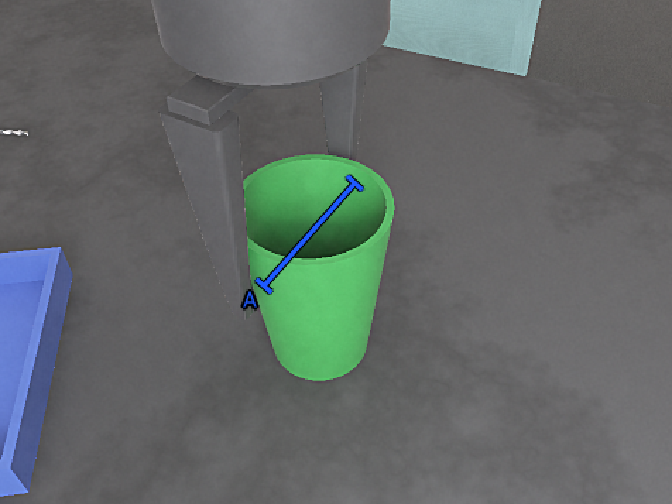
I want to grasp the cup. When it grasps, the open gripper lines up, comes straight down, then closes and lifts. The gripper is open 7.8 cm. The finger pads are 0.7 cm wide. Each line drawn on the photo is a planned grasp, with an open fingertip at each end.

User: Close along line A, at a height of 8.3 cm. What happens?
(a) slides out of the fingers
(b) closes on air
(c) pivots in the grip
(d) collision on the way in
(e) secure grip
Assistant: e
